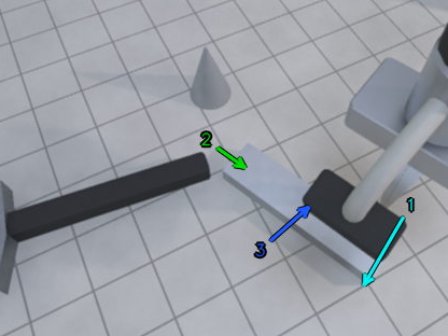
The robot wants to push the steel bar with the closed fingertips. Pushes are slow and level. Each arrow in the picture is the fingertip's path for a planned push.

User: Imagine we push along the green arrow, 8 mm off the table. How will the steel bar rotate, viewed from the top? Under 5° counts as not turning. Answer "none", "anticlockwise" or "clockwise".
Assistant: none
